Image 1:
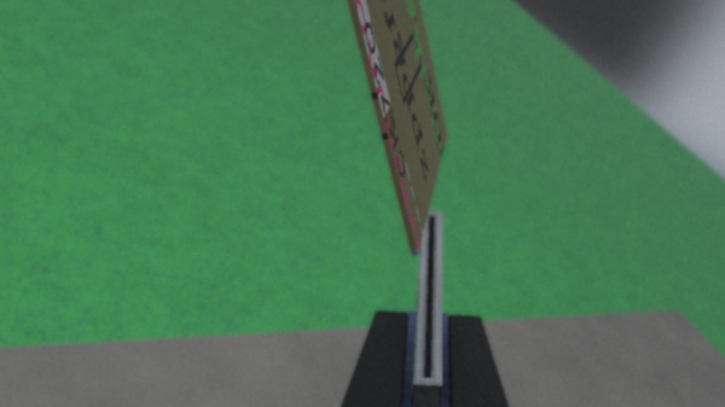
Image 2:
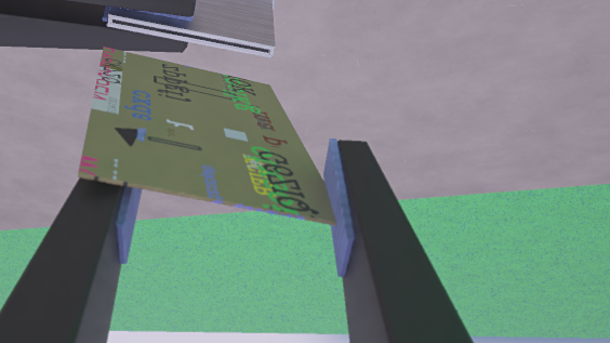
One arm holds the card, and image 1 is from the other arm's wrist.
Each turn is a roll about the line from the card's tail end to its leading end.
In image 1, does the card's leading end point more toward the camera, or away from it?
away
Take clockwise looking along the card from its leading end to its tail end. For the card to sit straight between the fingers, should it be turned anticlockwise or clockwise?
clockwise
